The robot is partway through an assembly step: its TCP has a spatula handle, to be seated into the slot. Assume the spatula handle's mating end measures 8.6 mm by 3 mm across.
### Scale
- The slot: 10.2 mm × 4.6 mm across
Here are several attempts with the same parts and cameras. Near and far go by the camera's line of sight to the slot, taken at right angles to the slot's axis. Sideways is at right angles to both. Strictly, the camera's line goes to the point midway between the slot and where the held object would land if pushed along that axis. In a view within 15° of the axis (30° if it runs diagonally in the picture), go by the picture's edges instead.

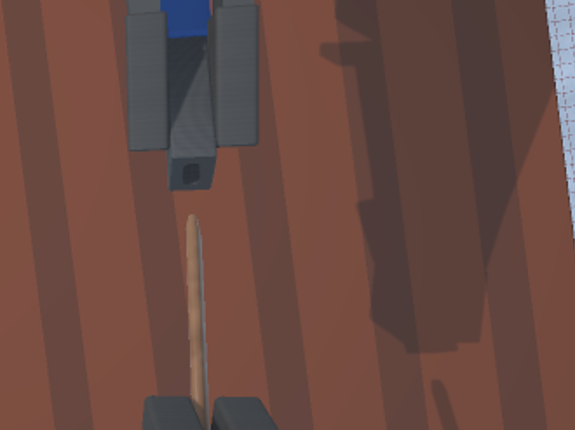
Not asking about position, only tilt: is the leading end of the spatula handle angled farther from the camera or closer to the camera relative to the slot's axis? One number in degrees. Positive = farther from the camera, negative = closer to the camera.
+1.4
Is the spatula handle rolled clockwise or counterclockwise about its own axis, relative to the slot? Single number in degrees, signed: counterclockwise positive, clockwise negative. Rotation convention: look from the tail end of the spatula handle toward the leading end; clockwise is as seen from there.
+11.4

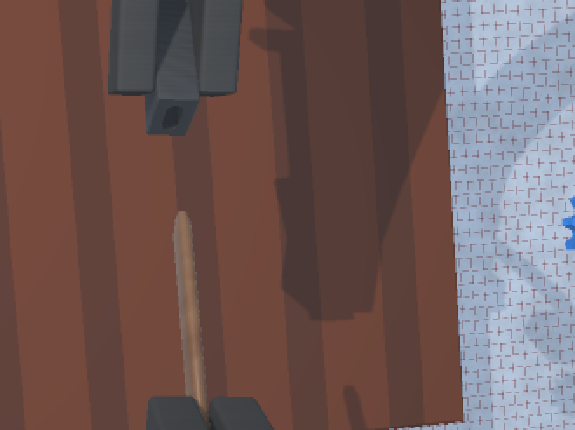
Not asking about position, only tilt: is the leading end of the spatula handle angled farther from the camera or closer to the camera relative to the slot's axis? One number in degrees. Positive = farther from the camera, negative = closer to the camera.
0.0
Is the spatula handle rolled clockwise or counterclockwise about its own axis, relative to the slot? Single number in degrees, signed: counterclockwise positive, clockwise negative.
0.0

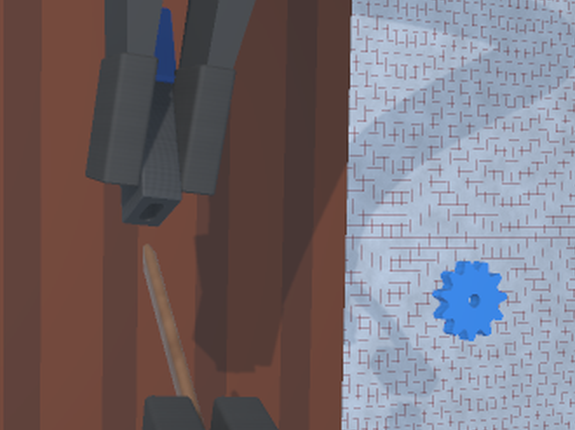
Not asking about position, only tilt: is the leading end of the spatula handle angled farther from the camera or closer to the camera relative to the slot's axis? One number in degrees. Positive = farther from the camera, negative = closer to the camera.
+16.5
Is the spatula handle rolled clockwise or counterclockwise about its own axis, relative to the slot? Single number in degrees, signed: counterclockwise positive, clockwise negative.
+17.3

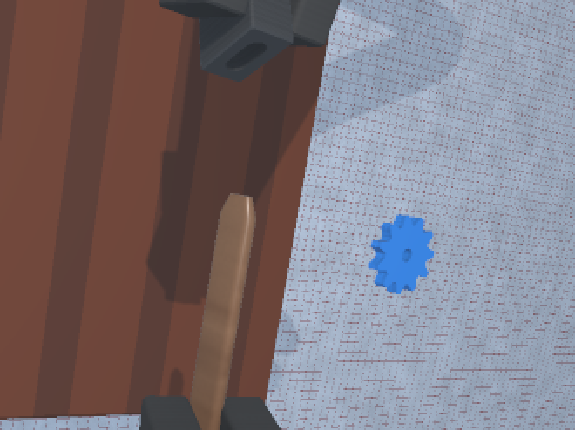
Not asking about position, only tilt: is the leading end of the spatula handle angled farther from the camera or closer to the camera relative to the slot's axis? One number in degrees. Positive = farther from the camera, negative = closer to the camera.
-28.0
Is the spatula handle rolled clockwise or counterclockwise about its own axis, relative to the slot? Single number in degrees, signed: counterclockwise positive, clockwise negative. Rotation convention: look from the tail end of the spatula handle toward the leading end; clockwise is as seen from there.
-5.3

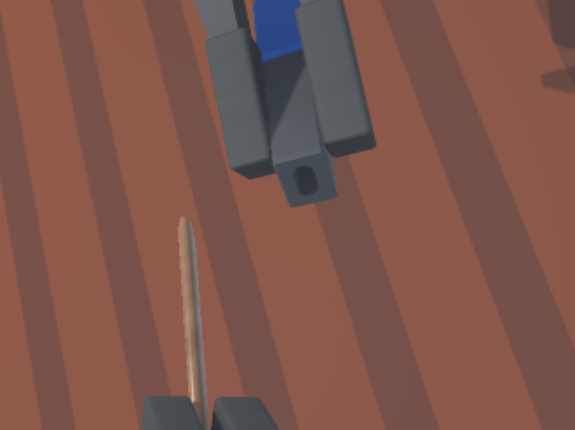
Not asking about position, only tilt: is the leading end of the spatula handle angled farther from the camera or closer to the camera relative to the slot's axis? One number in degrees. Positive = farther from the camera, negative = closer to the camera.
-10.7
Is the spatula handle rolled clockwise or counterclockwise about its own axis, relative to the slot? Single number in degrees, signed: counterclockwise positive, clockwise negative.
-9.0

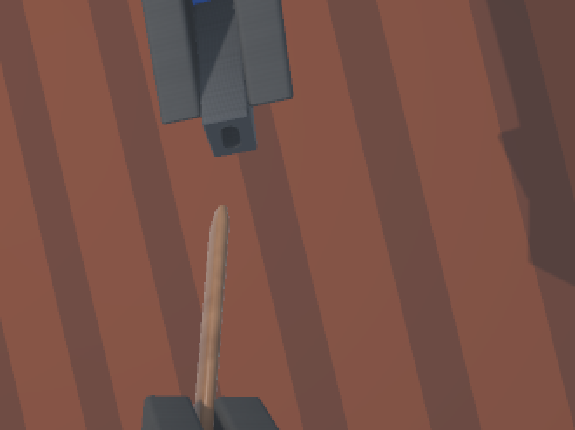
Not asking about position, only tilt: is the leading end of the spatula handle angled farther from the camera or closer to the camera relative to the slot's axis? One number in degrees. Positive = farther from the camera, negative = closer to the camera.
-2.4
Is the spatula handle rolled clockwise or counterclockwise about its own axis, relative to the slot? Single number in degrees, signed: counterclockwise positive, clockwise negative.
-24.9

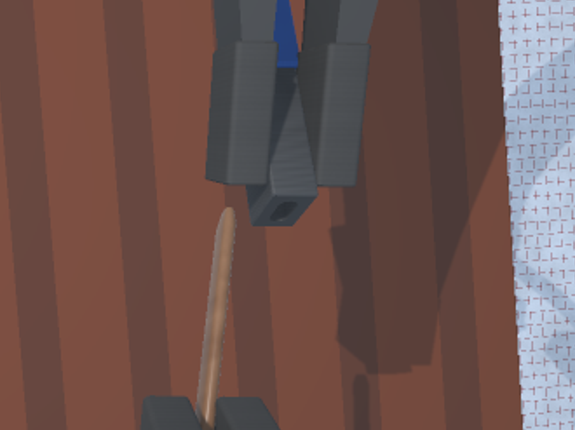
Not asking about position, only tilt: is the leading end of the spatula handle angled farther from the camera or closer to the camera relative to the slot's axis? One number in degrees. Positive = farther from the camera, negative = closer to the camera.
-1.7
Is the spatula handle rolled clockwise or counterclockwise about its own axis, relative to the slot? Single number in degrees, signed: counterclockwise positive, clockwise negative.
0.0
